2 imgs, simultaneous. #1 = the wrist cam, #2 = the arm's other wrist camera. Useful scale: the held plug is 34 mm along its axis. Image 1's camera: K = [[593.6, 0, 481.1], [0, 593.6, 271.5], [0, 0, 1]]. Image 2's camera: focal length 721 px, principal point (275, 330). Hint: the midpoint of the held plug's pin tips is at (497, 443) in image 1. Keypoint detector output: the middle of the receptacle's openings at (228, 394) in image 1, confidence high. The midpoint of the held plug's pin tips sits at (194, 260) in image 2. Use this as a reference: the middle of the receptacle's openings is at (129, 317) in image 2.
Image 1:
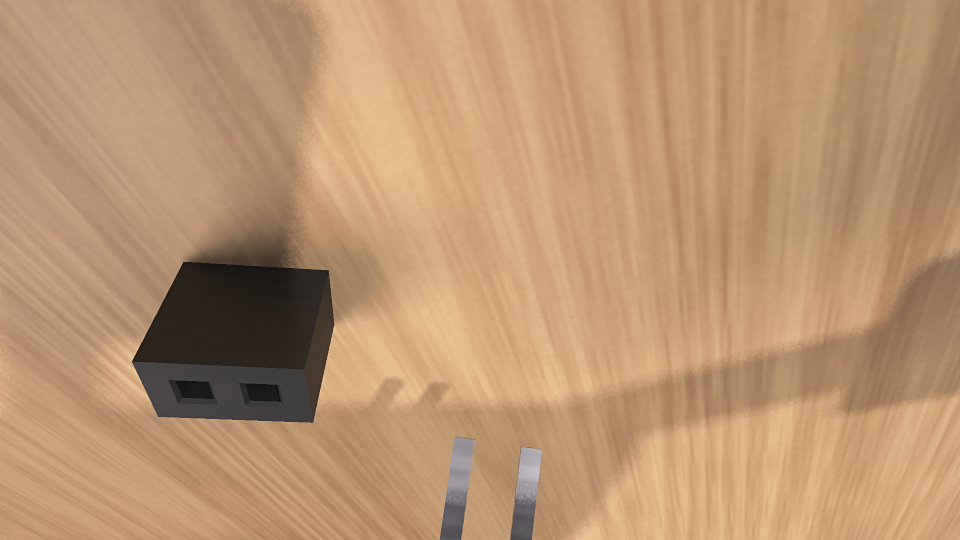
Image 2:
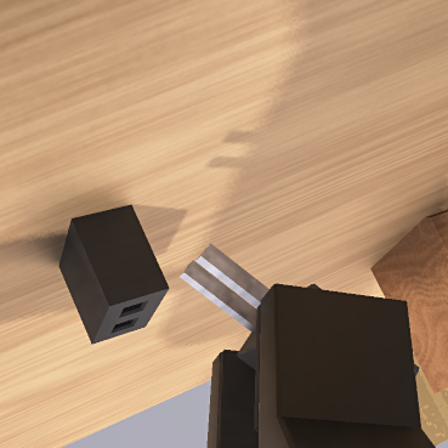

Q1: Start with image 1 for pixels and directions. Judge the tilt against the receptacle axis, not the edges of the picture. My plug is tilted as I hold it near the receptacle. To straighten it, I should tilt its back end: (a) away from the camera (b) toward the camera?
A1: b
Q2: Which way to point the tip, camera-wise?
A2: Away from the camera.
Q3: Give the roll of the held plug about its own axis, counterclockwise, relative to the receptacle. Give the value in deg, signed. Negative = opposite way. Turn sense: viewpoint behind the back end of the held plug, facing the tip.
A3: +5.1
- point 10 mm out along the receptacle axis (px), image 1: (201, 471)
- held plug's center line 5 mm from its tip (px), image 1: (492, 486)
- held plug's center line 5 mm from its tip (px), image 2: (222, 282)
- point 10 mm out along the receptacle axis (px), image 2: (150, 367)
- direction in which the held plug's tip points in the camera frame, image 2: [-0.77, -0.60, -0.21]
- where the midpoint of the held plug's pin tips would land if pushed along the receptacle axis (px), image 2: (181, 232)
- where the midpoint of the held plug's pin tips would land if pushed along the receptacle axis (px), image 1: (496, 410)
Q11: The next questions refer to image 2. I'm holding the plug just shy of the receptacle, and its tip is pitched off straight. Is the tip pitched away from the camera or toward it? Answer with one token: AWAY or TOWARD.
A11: TOWARD
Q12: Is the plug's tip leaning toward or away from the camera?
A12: It's leaning toward the camera.
